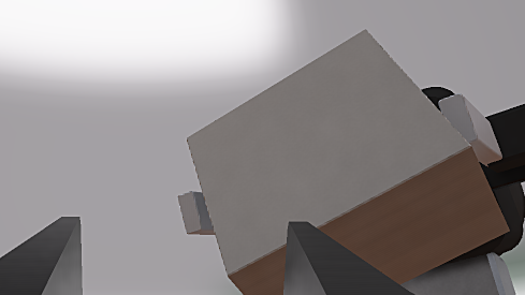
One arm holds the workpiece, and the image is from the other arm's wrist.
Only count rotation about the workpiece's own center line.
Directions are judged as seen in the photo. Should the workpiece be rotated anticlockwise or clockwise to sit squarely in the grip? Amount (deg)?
Clockwise, 17.9°
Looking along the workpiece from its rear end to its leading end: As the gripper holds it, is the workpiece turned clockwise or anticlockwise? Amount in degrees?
Clockwise, 17.9°
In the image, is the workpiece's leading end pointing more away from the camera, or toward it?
Toward
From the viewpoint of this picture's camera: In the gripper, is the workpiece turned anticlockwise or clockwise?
Anticlockwise
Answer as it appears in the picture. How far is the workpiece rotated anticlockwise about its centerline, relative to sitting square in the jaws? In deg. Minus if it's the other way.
17.9
